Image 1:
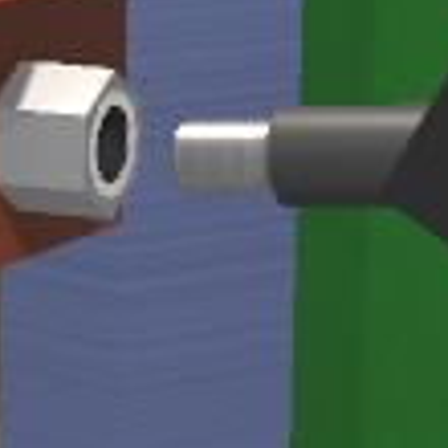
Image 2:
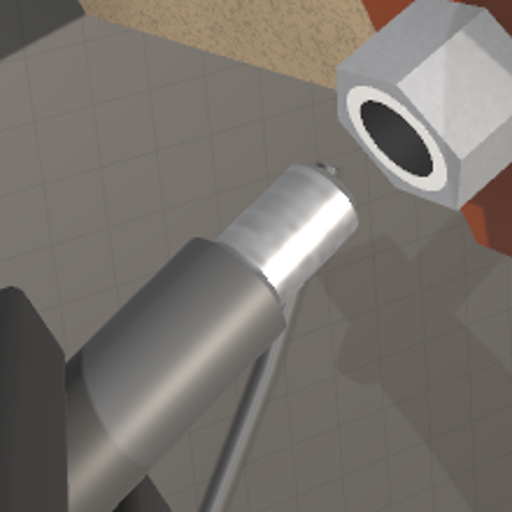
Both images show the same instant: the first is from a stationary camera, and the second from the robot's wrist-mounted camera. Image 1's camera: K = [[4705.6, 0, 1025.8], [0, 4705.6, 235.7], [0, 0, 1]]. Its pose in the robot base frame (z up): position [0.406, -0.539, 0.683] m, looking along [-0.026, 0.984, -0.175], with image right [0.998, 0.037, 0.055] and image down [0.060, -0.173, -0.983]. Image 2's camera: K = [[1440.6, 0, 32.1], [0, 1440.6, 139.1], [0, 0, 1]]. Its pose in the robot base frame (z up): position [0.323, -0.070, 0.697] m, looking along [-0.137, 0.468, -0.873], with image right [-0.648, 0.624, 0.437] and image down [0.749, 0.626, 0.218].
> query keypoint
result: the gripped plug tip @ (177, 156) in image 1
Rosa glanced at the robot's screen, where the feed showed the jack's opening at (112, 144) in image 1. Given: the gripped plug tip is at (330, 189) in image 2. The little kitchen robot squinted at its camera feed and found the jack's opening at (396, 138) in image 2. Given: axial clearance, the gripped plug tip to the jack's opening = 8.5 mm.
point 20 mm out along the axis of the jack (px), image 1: (267, 159)
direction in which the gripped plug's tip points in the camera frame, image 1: [-0.98, 0.00, 0.21]
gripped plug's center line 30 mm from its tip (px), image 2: (120, 403)
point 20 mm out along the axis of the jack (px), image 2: (249, 266)
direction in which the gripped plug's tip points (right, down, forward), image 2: [0.71, -0.64, 0.30]
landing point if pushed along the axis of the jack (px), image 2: (391, 137)
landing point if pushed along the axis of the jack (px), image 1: (112, 150)
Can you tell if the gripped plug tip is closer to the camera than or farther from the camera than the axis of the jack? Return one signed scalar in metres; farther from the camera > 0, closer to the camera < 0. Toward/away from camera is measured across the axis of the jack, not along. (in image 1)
+0.0002
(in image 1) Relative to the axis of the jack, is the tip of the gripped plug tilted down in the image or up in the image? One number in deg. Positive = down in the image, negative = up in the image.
+5
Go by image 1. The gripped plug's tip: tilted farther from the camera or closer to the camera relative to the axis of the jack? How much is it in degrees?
0 degrees
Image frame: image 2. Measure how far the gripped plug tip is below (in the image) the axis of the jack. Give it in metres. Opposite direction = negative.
-0.0004
